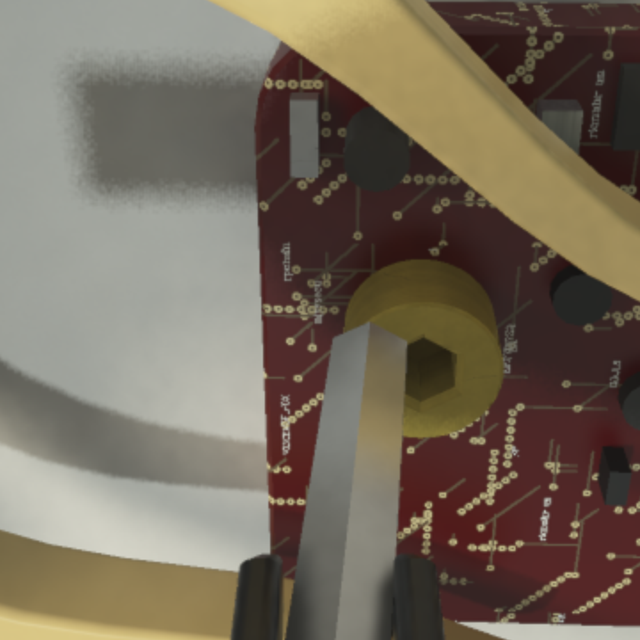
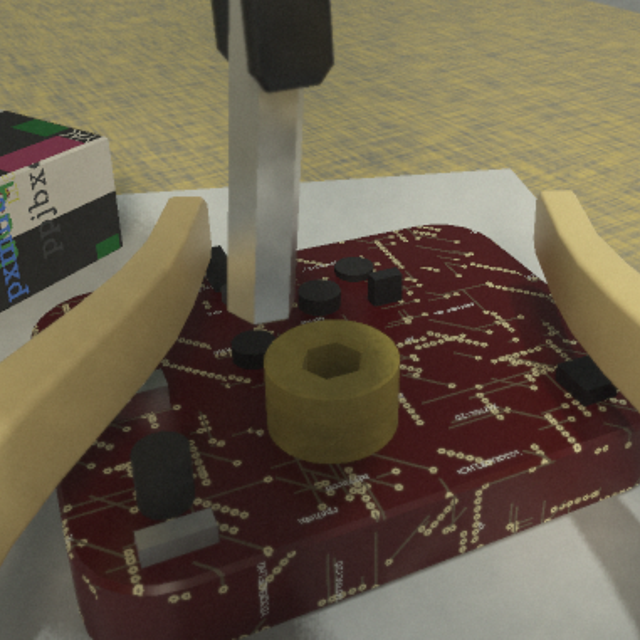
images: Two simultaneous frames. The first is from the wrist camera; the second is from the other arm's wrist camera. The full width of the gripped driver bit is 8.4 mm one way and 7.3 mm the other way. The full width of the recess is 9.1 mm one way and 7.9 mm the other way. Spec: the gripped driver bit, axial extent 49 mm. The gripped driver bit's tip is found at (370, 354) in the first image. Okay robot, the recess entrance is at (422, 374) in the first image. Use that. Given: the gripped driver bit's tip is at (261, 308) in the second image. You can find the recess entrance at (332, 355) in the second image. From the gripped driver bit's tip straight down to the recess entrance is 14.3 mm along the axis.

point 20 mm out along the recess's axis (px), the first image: (429, 483)
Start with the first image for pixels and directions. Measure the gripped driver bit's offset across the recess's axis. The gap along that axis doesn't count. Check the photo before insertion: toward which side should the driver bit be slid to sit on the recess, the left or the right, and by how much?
The right, 5.6 mm
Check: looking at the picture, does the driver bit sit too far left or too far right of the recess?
Too far left
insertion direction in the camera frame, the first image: [0.04, -0.47, 0.88]
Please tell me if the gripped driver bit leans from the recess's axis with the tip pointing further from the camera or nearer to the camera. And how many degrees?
nearer, 3 degrees
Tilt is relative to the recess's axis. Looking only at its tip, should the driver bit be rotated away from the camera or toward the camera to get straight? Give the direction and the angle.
Away from the camera, 3°
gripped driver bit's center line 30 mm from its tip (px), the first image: (346, 583)
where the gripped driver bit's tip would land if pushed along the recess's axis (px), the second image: (266, 402)
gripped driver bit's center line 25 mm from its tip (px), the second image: (266, 114)
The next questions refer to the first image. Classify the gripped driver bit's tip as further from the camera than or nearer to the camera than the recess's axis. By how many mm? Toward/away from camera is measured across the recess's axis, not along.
nearer, 11.9 mm
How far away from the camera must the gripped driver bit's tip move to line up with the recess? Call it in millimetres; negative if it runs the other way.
+11.9
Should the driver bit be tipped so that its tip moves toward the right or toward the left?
Its tip should move toward the left.
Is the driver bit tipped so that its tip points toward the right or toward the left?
Its tip points toward the right.
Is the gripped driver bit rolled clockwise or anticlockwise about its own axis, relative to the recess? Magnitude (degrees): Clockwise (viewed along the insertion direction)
0 degrees
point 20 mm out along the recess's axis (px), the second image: (330, 227)
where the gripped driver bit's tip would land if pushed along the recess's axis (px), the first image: (371, 286)
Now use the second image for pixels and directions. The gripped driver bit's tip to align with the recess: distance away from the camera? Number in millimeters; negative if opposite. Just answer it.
+9.7
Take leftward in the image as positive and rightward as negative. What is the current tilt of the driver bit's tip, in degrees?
4°
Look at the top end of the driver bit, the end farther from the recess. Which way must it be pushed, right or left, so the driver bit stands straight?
Left
